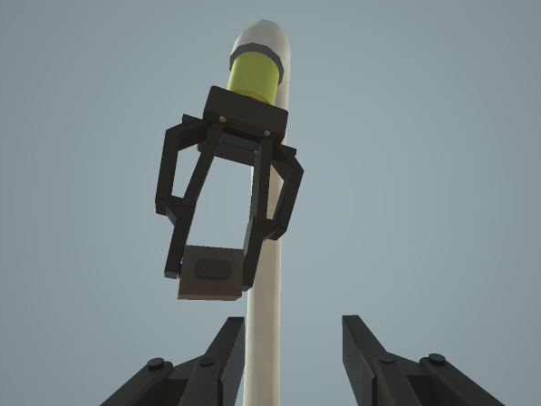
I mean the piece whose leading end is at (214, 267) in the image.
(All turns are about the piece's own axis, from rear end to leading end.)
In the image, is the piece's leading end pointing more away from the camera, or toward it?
toward

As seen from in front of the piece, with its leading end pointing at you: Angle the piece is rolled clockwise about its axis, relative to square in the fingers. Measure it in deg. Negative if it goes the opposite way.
-8

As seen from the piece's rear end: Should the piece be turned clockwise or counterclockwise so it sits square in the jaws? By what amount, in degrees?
8° counterclockwise

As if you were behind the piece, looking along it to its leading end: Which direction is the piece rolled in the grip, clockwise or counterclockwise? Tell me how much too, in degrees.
8° clockwise
